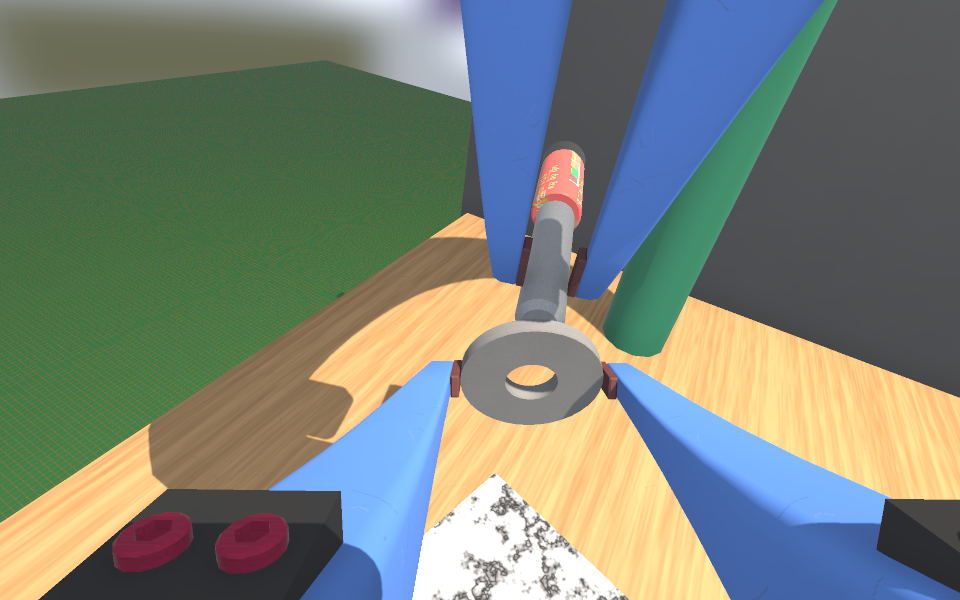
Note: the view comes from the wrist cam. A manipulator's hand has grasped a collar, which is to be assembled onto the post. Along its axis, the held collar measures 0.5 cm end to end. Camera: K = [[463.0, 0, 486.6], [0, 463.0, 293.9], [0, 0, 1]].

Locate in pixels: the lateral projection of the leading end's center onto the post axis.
(537, 332)

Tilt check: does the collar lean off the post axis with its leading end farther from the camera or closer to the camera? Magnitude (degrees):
0°

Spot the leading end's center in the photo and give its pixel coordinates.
(530, 369)

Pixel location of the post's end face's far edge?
(536, 336)

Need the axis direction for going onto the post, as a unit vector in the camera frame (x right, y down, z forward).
[0.19, -0.61, 0.77]

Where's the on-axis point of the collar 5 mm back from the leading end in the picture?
(531, 382)

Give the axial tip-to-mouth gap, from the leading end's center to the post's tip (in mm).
3.7 mm

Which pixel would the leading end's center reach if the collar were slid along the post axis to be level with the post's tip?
(531, 360)

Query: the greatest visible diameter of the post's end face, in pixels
37 px

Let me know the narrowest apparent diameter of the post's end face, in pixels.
27 px

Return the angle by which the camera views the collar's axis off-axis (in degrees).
49°

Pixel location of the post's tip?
(539, 323)

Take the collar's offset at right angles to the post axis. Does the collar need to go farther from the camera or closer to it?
Closer to the camera, by 14.8 mm.

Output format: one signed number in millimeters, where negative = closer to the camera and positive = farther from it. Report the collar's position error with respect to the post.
14.8

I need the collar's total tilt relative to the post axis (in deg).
10°
